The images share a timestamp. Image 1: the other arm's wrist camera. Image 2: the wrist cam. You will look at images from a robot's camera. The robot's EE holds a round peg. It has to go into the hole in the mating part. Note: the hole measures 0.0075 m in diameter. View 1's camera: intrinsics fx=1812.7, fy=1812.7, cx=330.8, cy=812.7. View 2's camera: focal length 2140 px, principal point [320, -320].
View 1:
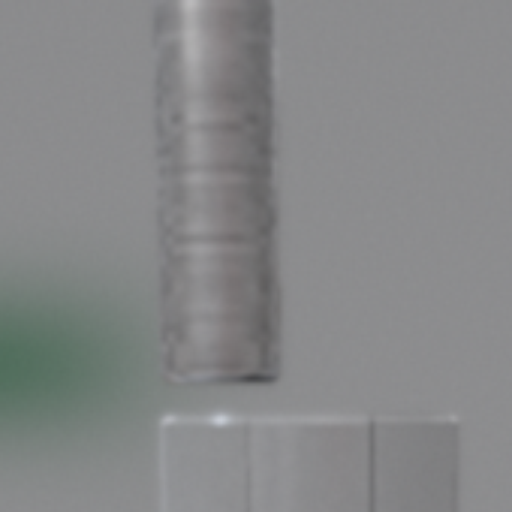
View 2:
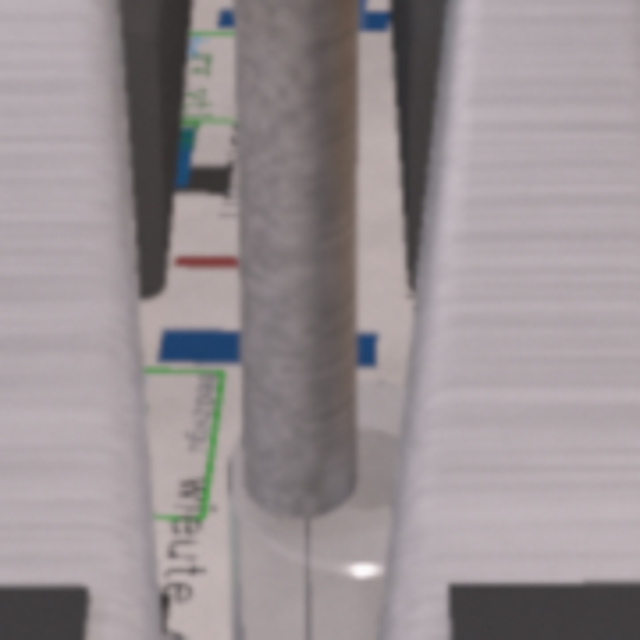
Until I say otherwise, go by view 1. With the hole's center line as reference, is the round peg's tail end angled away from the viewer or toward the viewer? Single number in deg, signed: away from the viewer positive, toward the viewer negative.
0
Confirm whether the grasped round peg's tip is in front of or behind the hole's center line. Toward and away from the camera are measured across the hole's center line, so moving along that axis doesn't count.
Behind
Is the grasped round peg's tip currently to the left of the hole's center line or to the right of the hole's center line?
Left
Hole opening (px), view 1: [309, 415]
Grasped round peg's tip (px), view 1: [220, 383]
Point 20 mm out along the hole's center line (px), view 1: [307, 51]
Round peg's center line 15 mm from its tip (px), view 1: [216, 112]
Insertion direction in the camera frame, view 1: [0.00, 0.98, 0.21]
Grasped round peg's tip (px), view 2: [300, 482]
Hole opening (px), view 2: [362, 468]
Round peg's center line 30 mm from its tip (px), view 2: [296, 68]
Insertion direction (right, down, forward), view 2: [0.00, 0.93, 0.36]
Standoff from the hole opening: 0.19 cm
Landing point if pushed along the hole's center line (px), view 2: [300, 506]
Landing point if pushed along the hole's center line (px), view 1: [221, 415]
